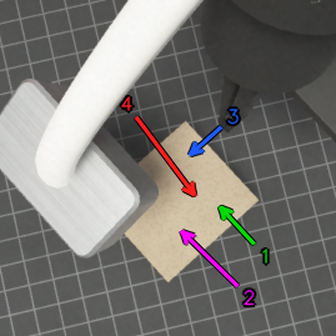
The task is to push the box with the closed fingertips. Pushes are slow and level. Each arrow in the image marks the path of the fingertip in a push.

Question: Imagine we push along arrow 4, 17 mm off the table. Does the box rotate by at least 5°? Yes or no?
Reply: Yes
